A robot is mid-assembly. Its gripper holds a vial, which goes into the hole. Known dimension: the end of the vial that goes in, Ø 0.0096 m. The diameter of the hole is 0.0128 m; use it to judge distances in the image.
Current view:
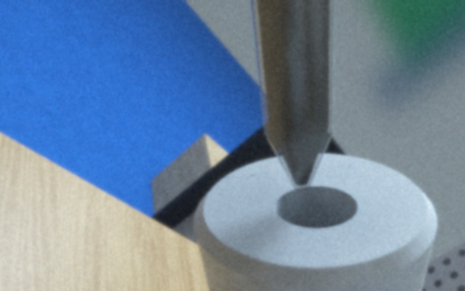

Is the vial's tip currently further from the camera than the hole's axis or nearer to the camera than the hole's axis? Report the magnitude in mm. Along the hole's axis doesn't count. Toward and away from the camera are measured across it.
further, 1.3 mm

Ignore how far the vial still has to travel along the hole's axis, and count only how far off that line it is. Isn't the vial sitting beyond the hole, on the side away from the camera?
Yes
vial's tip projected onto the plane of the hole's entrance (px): x=302, y=201
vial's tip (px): x=301, y=187
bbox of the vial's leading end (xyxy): [294, 183, 309, 191]

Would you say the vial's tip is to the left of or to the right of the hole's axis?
left

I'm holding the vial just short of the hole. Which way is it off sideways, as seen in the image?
Left.
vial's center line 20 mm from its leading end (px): x=294, y=34
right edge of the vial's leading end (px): x=309, y=186
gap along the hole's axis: 2.5 mm

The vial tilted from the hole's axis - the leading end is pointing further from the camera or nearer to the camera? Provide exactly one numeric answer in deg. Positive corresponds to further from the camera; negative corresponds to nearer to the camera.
2
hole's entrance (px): x=316, y=205
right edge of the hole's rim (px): x=357, y=205
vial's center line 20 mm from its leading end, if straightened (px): x=297, y=33

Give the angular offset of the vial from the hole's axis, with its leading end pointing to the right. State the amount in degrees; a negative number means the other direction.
1
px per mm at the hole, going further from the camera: 3.3
